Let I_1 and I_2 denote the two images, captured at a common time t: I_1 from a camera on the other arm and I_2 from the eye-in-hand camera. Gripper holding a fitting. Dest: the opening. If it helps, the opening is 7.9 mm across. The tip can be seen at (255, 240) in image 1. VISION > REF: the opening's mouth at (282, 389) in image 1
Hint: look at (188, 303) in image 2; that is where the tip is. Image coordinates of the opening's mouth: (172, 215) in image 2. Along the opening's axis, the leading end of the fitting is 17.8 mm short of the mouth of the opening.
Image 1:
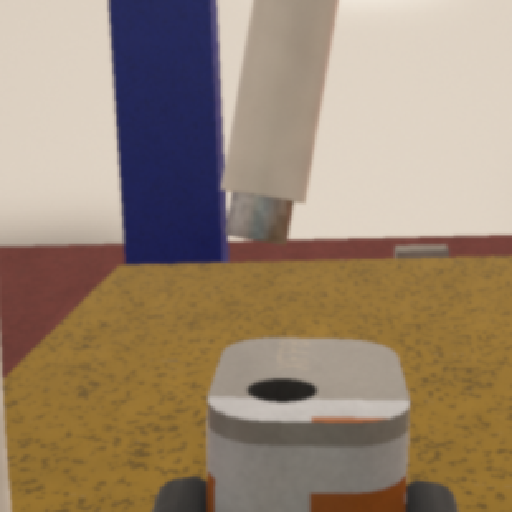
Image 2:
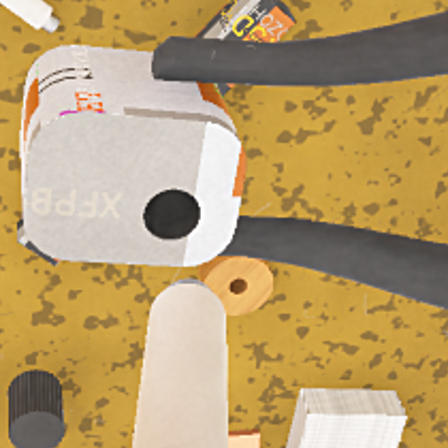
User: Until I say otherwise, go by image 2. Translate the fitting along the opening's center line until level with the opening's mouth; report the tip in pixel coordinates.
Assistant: (171, 235)

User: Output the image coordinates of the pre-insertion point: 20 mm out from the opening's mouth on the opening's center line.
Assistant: (191, 289)

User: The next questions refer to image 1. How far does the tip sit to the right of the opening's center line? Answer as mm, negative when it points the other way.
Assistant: -3

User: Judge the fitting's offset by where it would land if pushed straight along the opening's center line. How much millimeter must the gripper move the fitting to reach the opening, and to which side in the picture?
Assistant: 3 mm to the right

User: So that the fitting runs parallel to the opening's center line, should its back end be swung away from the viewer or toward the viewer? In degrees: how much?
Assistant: 10° toward

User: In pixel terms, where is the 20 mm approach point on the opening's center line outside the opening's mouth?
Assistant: (285, 221)

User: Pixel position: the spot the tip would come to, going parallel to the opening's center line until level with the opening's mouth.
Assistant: (253, 390)

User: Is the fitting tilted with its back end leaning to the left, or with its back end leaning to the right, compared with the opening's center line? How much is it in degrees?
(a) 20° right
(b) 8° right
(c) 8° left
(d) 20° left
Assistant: b

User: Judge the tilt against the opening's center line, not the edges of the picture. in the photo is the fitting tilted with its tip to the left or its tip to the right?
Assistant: left

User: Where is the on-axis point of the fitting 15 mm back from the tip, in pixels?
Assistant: (277, 109)

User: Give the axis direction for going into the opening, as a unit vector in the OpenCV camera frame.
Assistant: [-0.03, 0.99, 0.16]

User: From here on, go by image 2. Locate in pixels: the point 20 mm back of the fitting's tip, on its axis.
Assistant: (184, 373)

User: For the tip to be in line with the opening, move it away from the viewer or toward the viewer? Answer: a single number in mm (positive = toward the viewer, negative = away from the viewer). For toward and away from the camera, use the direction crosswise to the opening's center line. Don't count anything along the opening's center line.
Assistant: 3

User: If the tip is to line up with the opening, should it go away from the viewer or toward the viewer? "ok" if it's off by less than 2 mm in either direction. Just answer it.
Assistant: Toward
